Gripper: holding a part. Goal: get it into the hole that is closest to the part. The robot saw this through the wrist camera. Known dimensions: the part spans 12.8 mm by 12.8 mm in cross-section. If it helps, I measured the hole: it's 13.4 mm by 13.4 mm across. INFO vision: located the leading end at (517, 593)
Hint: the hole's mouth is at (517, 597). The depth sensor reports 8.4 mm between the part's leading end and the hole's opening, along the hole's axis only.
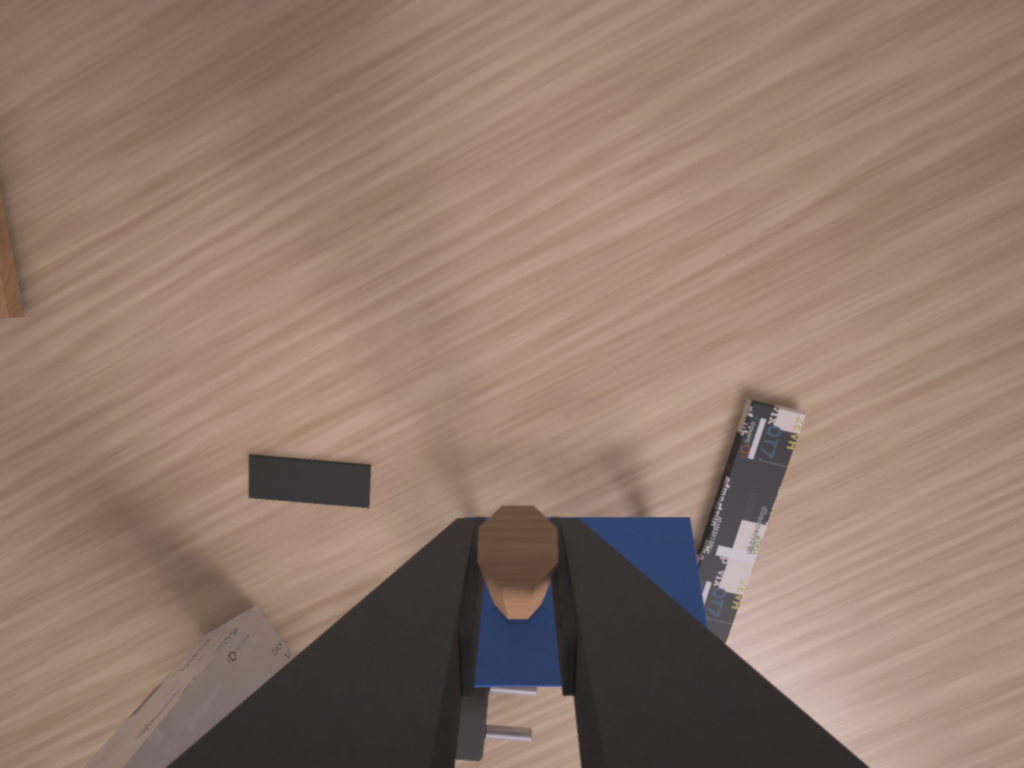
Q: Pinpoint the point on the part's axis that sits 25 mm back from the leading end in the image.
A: (517, 581)
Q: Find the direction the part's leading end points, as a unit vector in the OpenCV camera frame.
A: [0.00, 0.47, 0.88]
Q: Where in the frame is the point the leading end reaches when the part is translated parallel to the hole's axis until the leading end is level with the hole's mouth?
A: (517, 597)
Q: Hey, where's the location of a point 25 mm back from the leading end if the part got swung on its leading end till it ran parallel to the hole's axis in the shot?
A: (517, 581)
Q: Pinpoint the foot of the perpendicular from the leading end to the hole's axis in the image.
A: (517, 593)
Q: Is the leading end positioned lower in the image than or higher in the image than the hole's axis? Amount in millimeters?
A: 0.0 mm
